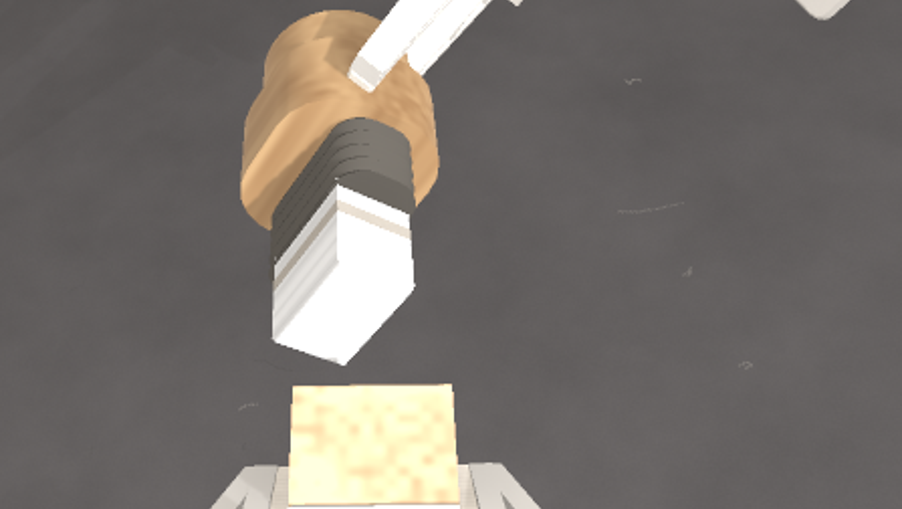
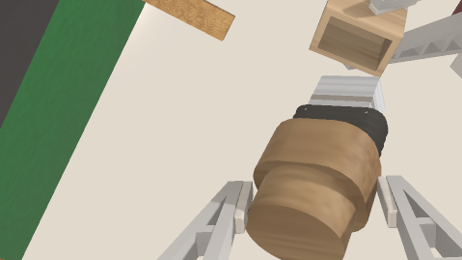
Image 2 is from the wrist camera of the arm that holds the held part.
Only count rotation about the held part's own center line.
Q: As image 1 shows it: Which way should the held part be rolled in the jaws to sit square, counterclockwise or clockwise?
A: counterclockwise
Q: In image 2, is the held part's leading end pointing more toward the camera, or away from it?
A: away
